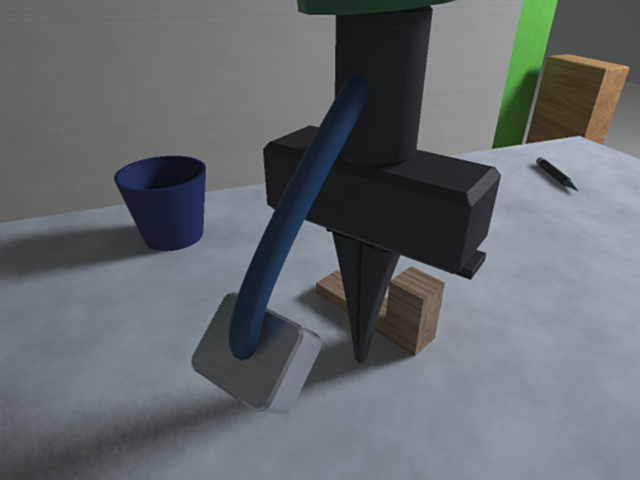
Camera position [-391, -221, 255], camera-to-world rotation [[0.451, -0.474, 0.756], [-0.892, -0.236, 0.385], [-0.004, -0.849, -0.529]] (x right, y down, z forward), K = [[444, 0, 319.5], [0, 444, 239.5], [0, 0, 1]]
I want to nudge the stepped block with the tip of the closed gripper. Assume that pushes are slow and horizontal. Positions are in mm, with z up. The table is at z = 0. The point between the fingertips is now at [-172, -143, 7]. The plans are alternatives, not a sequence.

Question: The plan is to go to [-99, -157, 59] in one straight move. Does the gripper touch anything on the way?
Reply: Yes.

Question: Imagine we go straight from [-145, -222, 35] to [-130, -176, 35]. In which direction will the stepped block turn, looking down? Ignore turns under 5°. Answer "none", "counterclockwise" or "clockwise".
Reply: none

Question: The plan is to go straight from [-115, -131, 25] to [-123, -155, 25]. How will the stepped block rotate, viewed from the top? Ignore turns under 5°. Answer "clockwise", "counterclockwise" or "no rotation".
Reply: no rotation
